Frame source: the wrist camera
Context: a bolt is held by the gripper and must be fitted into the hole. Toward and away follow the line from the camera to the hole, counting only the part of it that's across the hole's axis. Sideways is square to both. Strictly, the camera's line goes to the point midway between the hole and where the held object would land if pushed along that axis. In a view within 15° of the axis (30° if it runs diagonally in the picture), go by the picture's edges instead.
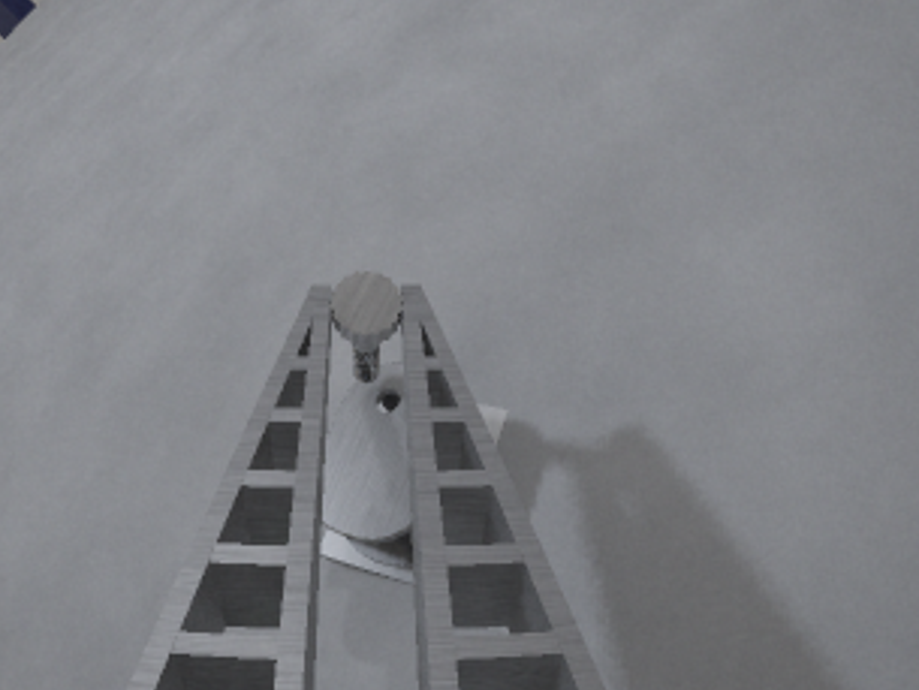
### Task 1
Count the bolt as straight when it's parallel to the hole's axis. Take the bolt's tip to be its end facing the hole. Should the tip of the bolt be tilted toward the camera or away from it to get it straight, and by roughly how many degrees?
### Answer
Toward the camera, 17.3°
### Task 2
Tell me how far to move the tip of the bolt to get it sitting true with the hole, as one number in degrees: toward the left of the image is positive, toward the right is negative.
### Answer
-12.9°
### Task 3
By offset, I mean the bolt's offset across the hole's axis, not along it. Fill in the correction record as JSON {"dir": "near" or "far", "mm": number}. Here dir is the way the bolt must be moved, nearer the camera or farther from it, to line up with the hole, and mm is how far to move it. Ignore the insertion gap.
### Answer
{"dir": "near", "mm": 7.0}
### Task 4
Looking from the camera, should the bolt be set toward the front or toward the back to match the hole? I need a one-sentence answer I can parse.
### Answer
It should be set toward the front.
